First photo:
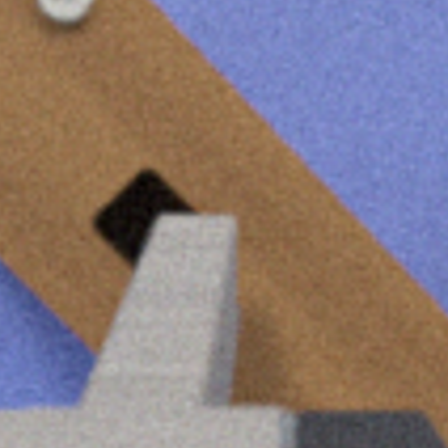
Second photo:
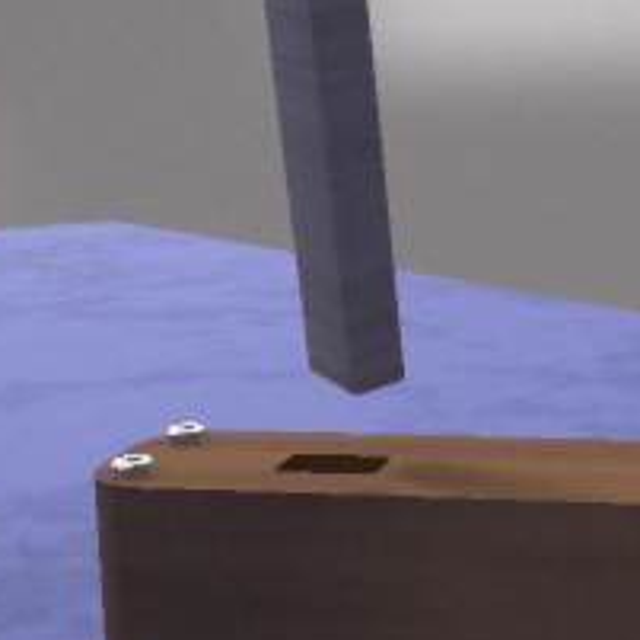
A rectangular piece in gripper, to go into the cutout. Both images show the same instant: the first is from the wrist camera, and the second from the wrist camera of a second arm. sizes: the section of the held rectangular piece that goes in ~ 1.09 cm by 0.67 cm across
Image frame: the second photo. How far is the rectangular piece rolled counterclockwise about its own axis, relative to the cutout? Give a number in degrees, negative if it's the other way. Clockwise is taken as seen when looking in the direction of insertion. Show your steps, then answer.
Across its leading end, its midline runs from (330, 381) to (381, 364)
Matched to the cutout, that would run from (348, 385) to (364, 360)
So it's rolled about 43° clockwise
Answer: -43
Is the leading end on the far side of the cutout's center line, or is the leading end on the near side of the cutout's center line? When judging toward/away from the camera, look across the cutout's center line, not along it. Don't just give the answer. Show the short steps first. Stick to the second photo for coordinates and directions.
Leading end at (356, 373), cutout at (333, 463)
Gap along the axis ≈ 10.6 mm
Pushed straight in, it lands at (360, 465)
Its miss has a component of 3.0 px to the near side
Scale that way ≈ 2.26 px/mm
Offset = 3.0 / 2.26 = 1.3 mm
Answer: near side
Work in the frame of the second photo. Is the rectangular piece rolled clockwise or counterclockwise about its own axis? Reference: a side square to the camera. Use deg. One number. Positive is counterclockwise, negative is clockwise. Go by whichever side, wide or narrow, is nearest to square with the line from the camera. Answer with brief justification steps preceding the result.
Across its leading end, its midline runs from (330, 381) to (381, 364)
Square to the camera, that would run from (326, 376) to (386, 369)
So it's rolled about 29° counterclockwise
Answer: 29
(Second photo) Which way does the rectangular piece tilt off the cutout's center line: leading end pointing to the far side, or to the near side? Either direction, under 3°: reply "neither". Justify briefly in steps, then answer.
If it were straight, the rectangular piece would be seen about 79° from end-on
It's seen about 66° from end-on
Its tail end leans 79 - 66 = 13° to the near side, so its leading end points to the far side
Answer: far side
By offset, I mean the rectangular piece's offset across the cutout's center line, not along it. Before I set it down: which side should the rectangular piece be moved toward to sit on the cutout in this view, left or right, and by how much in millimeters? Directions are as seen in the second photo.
Left, 3.0 millimeters
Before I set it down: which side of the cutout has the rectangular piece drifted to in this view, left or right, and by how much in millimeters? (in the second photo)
Right, 3.0 millimeters
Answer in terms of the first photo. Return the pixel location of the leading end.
(197, 278)
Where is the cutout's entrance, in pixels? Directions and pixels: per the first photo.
(163, 239)
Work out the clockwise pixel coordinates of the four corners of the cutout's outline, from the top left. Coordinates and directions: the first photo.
(85, 222), (148, 161), (241, 256), (178, 317)
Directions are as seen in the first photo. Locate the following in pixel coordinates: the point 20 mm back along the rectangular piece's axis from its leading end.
(180, 346)
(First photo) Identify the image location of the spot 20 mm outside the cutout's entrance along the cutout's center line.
(183, 256)
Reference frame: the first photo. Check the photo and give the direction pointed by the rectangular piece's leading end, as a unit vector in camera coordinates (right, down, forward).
[-0.01, -0.25, 0.97]
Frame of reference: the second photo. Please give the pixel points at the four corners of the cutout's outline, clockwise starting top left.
(270, 471), (294, 453), (394, 456), (374, 474)
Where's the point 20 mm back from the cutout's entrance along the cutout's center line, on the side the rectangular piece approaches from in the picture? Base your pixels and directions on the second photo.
(325, 290)
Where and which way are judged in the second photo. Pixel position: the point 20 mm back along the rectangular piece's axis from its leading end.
(337, 203)
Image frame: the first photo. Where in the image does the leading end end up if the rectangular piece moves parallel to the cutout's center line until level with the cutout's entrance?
(186, 268)
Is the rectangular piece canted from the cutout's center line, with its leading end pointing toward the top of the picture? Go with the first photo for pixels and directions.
yes
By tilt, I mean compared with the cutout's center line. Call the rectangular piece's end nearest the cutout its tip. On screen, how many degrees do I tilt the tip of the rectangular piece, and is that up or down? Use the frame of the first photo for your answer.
9°, down
